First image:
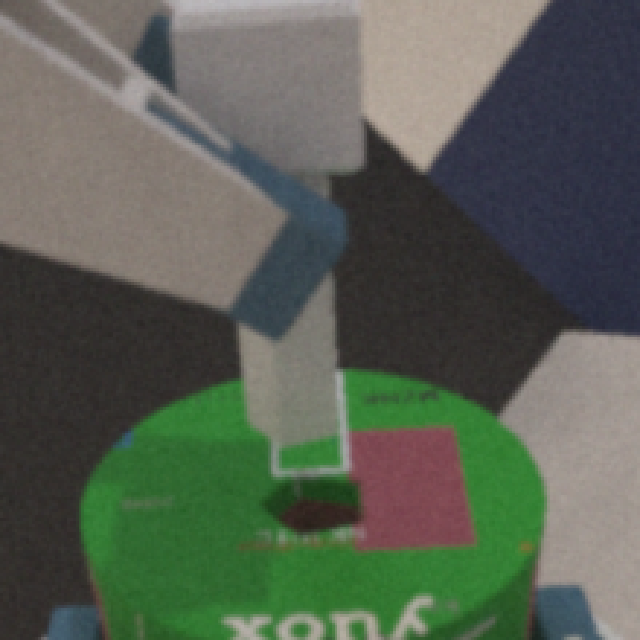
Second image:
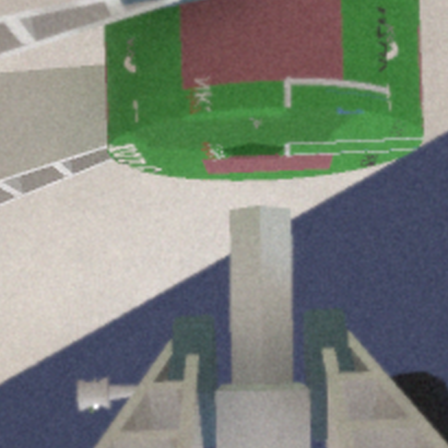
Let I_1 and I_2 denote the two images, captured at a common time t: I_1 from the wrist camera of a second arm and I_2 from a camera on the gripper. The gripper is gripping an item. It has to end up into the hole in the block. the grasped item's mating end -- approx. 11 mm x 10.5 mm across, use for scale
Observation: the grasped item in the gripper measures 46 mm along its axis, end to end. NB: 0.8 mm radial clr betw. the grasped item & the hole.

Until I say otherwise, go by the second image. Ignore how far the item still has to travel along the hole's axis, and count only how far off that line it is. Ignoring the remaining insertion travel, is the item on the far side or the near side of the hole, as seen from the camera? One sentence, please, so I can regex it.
It is on the near side.

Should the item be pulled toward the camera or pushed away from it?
pushed

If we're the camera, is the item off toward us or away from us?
toward us

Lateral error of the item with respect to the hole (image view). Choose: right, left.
Right

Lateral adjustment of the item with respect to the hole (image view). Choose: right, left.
Left

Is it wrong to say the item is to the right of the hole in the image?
No
